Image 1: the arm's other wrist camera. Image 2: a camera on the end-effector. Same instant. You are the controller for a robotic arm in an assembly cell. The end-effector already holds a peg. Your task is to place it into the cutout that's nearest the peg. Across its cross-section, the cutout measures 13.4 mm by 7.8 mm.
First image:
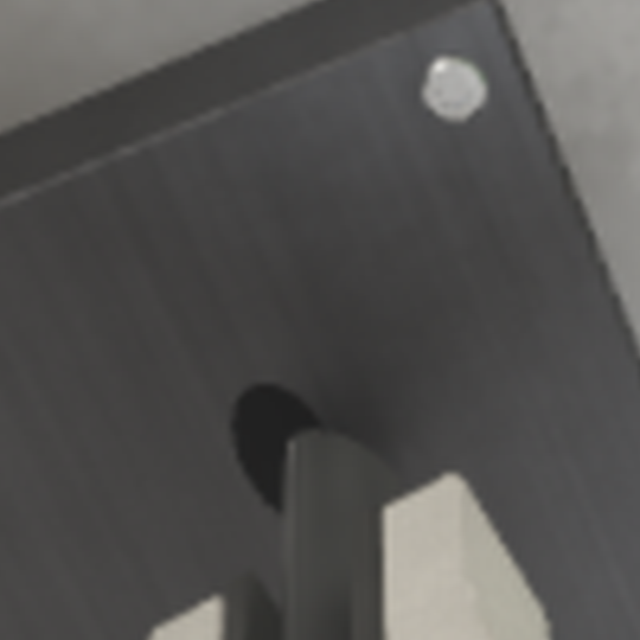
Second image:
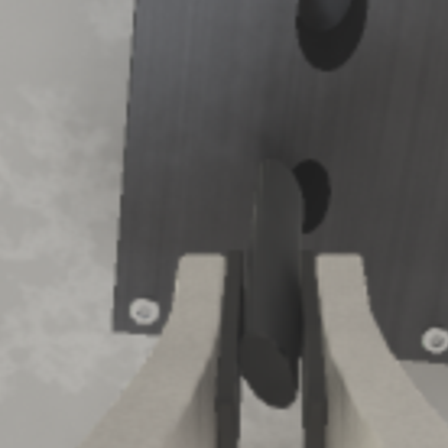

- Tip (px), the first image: [348, 477]
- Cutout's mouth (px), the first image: [285, 453]
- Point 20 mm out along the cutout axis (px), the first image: [279, 553]
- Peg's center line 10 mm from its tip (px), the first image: [349, 521]
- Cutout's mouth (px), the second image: [306, 197]
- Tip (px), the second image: [280, 189]
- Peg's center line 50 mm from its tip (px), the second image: [269, 352]
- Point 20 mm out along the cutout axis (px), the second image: [310, 247]
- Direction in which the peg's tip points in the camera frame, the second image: [0.00, -0.44, 0.90]
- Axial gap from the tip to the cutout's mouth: 4.1 mm
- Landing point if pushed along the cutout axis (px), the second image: [280, 180]
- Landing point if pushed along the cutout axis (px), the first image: [348, 458]
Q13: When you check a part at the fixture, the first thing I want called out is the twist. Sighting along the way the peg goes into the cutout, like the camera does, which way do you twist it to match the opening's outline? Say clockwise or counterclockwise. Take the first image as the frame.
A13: clockwise
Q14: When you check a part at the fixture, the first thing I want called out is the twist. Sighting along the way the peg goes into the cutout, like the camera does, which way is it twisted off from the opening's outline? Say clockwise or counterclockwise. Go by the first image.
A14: counterclockwise
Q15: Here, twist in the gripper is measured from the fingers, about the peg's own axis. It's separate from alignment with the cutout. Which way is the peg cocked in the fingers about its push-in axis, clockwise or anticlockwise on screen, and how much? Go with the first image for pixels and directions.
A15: anticlockwise, 23.0°
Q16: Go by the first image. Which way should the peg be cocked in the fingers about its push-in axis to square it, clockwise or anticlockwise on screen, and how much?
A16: clockwise, 23.0°
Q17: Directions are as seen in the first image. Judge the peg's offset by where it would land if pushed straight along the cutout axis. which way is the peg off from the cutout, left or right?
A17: right
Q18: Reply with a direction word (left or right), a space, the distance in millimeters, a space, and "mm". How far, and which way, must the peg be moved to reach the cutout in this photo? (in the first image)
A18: left 5.2 mm
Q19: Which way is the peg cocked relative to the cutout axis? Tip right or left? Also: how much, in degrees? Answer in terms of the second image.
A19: Right, 2.2°
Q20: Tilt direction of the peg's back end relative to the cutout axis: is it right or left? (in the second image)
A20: Left
